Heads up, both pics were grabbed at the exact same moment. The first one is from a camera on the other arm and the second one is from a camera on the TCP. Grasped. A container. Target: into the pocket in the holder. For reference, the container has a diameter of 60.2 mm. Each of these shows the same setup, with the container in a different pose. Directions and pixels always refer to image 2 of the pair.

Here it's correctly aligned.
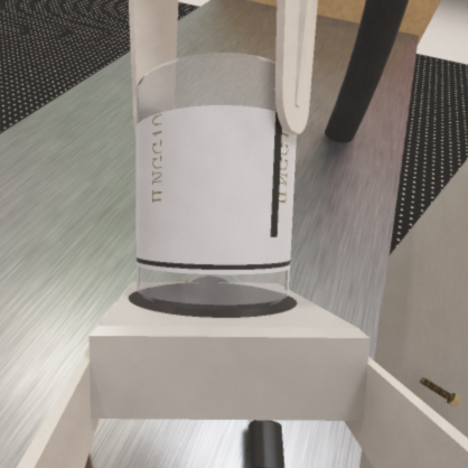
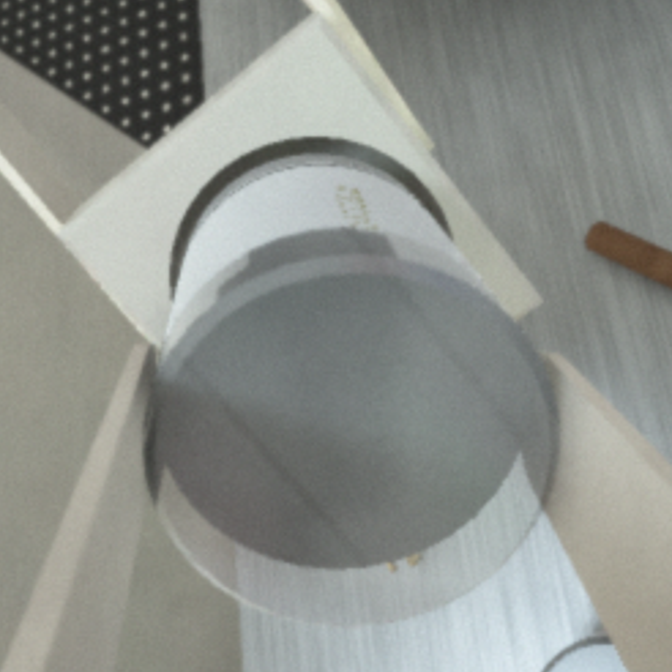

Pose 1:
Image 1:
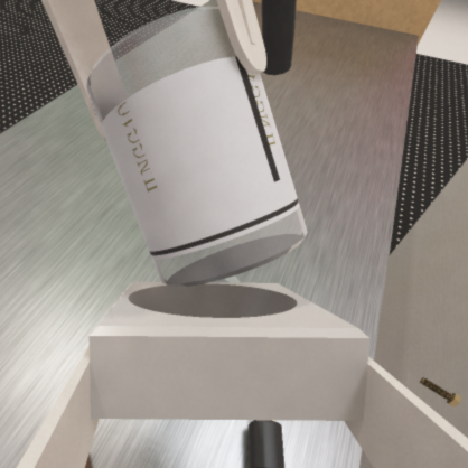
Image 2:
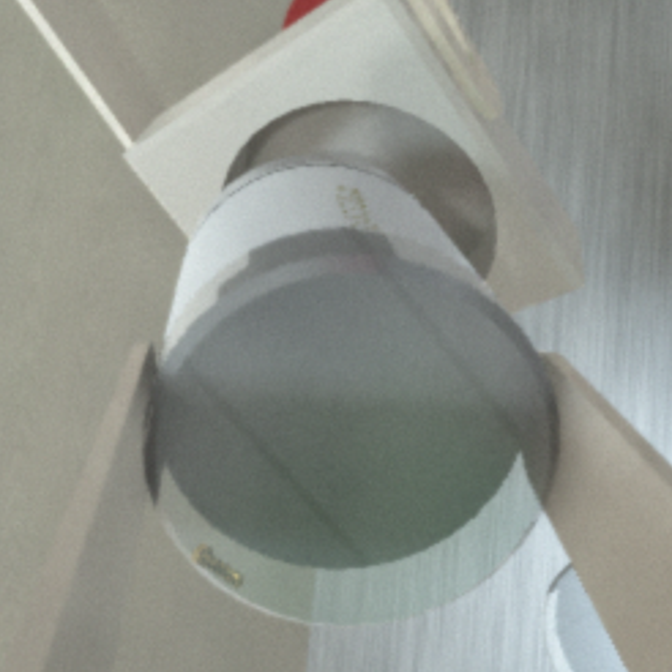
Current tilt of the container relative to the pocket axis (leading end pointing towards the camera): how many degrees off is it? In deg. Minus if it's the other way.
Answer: -19
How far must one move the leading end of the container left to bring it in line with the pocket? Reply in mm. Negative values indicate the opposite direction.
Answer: -4.9
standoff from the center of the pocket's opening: 15.6 mm

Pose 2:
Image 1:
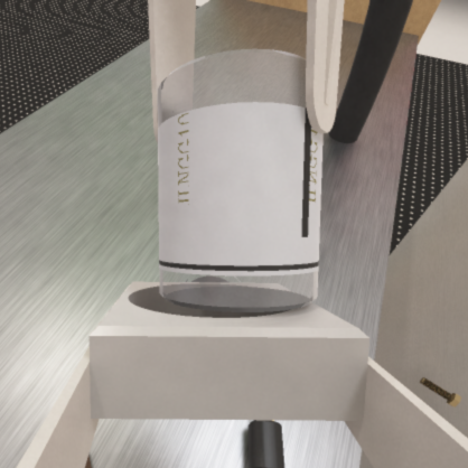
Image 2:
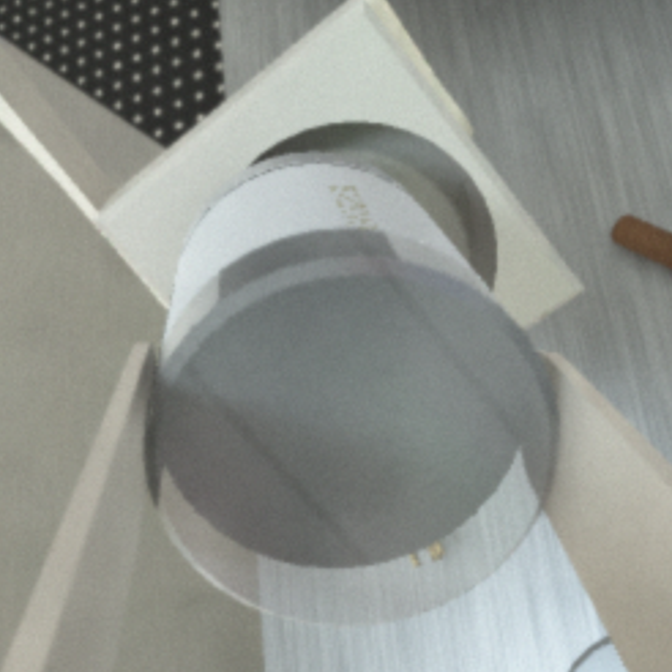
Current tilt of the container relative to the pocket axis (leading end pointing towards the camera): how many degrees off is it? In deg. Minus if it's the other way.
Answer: 1
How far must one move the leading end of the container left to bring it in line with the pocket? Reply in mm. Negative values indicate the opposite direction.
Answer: -10.2
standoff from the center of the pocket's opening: 0.9 mm

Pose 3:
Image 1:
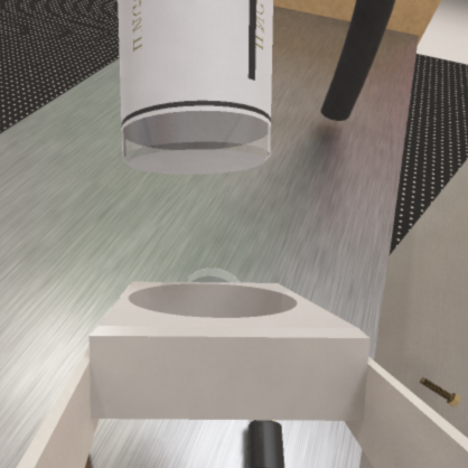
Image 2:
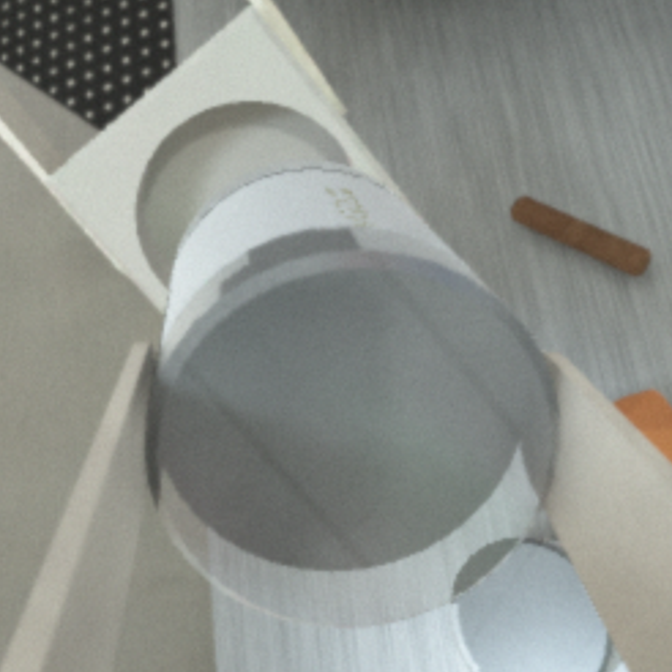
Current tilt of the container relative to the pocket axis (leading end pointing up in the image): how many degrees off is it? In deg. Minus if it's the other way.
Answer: -1
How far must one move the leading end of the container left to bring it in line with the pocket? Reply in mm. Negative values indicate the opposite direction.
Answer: 11.3
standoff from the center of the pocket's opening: 54.2 mm

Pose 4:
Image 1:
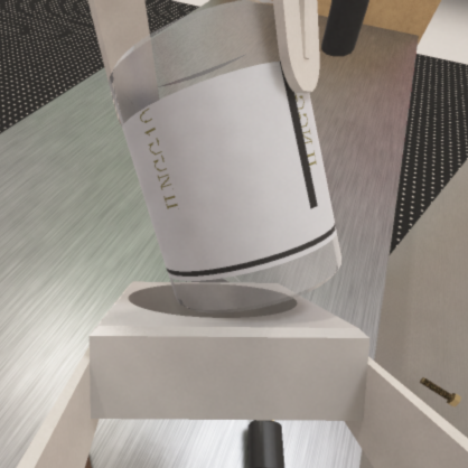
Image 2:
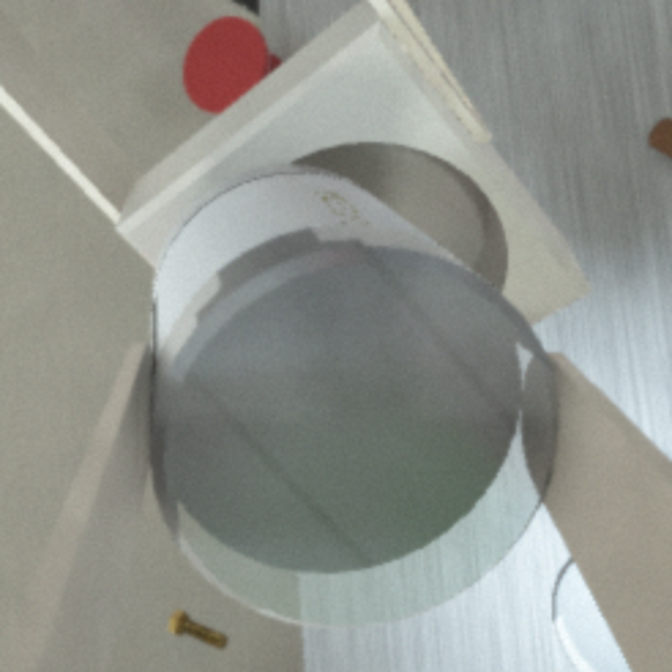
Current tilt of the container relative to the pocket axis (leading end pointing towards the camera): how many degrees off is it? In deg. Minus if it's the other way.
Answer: -15
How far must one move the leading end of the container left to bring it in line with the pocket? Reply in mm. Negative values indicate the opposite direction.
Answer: -19.1
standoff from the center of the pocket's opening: 9.0 mm

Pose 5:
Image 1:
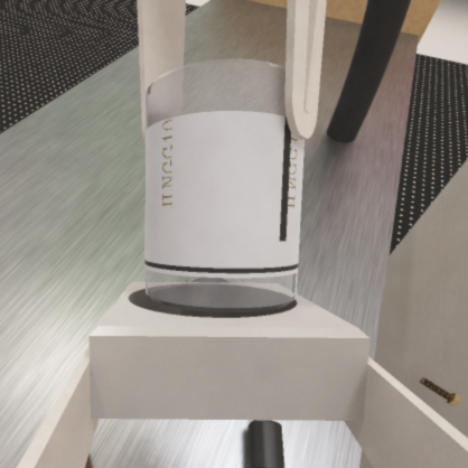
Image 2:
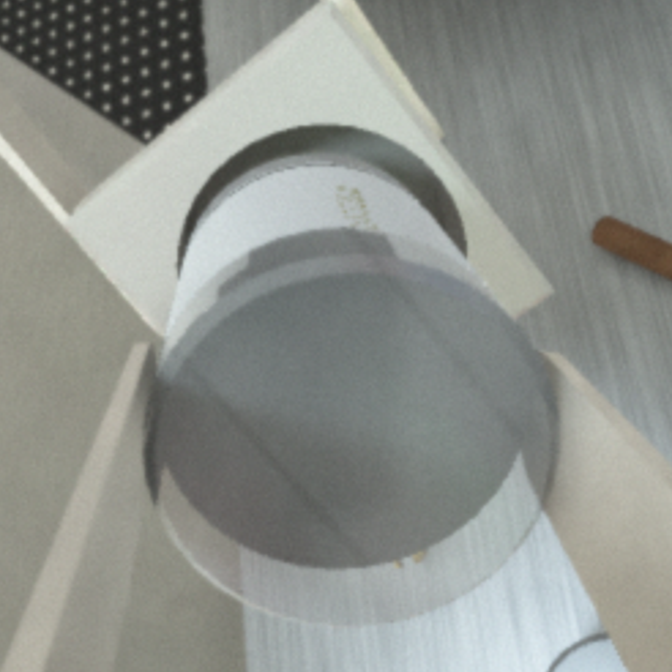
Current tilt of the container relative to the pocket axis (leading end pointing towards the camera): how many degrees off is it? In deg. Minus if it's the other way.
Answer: 0
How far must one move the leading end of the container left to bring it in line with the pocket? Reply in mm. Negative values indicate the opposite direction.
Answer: -2.6
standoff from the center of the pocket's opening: 0.2 mm
